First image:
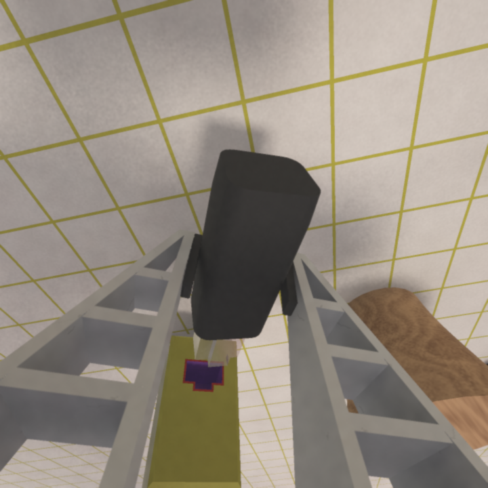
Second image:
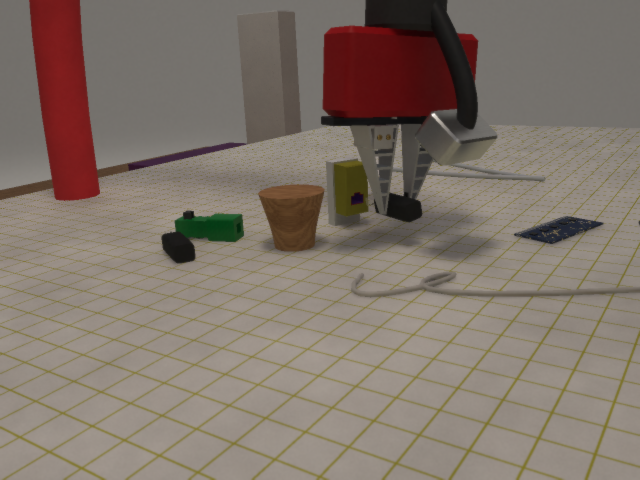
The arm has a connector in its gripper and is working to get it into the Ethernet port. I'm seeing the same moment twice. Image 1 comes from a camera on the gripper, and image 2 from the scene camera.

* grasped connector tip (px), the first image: (215, 347)
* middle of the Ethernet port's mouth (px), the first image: (204, 372)
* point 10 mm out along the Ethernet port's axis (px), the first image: (209, 355)
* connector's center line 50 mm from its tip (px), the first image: (263, 190)
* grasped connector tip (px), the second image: (371, 199)
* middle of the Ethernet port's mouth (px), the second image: (357, 199)
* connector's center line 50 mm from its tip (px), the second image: (410, 210)
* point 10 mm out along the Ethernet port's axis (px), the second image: (364, 201)
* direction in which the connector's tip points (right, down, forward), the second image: [-0.53, -0.22, 0.82]
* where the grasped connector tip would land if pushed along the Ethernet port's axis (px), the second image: (356, 195)
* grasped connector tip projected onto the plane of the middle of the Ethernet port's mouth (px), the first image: (204, 382)
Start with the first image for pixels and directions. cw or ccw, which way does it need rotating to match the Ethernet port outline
cw
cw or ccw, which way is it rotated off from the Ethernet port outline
ccw
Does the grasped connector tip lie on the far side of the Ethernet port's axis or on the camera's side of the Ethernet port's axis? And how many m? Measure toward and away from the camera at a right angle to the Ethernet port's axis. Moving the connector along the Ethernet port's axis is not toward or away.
camera's side, 0.003 m
